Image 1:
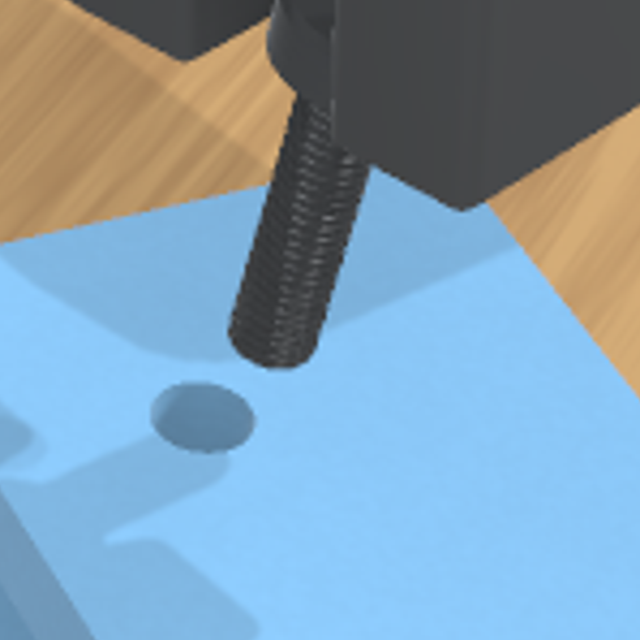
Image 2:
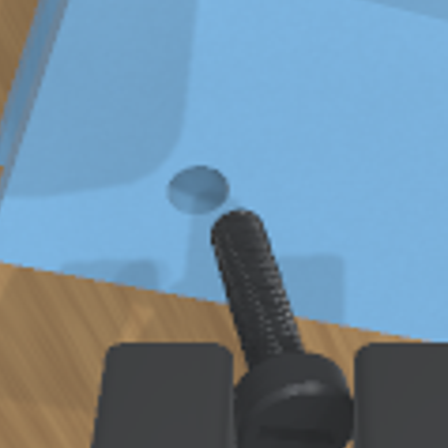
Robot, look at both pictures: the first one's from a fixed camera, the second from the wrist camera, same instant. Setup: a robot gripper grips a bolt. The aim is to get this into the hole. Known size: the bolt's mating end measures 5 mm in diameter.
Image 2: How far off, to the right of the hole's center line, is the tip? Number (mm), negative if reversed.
3.1
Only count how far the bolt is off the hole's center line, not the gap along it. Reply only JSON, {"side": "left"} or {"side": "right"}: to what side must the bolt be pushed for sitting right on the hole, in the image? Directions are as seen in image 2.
{"side": "left"}
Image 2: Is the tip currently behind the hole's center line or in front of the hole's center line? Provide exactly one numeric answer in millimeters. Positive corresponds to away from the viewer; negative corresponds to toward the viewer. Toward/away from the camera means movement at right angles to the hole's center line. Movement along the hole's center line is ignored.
-0.9
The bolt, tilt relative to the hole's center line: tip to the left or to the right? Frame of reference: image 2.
left
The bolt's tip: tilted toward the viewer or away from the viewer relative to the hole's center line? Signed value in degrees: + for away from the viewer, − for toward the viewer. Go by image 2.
1
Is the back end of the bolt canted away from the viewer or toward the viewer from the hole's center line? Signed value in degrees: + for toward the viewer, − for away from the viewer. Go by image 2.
1
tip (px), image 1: (270, 339)
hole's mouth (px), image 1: (202, 417)
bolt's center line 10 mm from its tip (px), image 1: (312, 203)
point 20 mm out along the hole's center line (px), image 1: (242, 125)
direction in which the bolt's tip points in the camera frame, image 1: [-0.21, 0.64, 0.74]
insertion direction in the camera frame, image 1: [-0.11, 0.71, 0.70]
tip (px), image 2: (236, 229)
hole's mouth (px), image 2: (198, 190)
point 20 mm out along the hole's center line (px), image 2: (210, 349)
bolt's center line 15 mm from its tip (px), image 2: (273, 349)
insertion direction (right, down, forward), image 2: [-0.12, -0.49, 0.87]
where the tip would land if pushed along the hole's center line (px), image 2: (230, 179)
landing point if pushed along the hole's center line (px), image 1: (256, 438)
